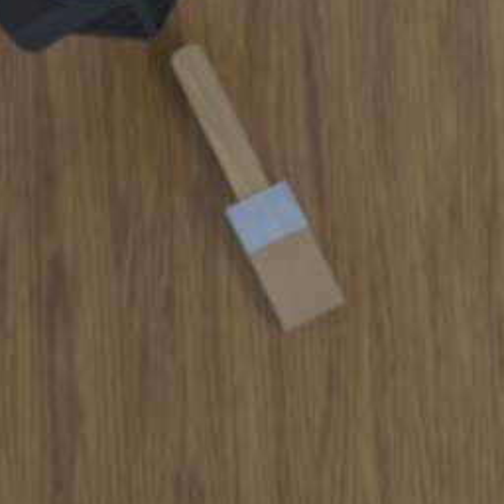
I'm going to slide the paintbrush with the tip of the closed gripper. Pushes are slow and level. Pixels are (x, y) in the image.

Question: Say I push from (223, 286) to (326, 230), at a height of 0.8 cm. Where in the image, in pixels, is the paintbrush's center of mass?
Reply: (257, 199)

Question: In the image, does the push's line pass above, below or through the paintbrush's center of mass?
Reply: Below it

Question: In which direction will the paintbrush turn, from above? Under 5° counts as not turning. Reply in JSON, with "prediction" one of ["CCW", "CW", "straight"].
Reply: {"prediction": "CCW"}
